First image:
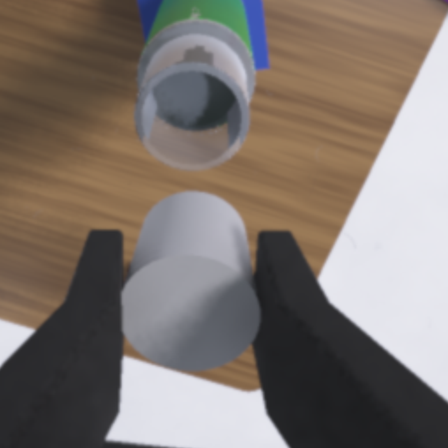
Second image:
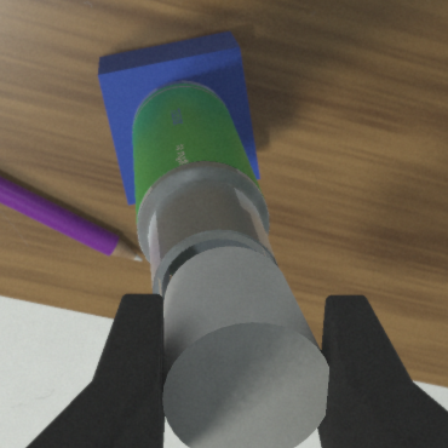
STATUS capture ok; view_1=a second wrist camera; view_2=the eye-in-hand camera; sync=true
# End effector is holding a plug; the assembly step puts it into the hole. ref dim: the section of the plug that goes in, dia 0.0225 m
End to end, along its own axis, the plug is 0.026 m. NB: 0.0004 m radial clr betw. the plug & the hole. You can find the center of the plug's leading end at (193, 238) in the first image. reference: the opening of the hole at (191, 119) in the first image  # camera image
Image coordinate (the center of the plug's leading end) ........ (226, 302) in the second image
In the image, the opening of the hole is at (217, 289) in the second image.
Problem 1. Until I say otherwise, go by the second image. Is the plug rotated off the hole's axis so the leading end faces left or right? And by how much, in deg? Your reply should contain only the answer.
0°
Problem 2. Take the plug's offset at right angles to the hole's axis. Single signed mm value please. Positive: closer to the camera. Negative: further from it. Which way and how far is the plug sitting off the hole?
14.3
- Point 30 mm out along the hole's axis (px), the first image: (185, 173)
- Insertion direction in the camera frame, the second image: [-0.08, -0.42, 0.90]
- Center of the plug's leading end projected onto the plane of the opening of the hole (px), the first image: (197, 174)
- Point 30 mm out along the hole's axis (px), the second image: (236, 372)
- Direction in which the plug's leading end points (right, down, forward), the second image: [-0.08, -0.42, 0.90]
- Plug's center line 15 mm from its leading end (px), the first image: (190, 280)
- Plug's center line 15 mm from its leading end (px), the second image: (238, 353)
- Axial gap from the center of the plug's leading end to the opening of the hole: 30.1 mm
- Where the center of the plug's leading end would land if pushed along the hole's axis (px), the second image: (209, 227)
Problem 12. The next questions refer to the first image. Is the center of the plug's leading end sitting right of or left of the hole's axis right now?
Right
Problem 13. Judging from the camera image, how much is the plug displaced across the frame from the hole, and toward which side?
2.6 mm toward the right
